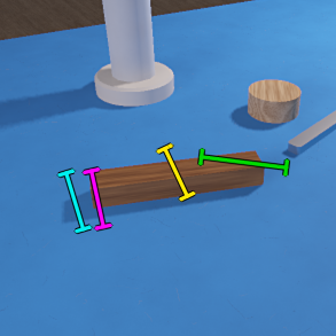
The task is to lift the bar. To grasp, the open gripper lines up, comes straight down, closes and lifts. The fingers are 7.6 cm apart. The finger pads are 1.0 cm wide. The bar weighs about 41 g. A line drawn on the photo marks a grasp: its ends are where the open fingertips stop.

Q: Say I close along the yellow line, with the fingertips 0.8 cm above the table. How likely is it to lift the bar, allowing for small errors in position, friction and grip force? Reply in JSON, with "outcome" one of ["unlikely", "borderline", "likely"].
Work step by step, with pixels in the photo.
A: Open fingertips: (164, 148) and (187, 196)
Way in: clear.
The fingers overlap it by 1.1 cm from their tips.
Width at the pads: 2.5 cm
Once gripped, the pads press on it head-on.
Weight: about 41 g
Center of mass: (178, 177), 0.0 cm horizontally from the middle of where it's gripped
The pads can hold that.
Answer: {"outcome": "likely"}
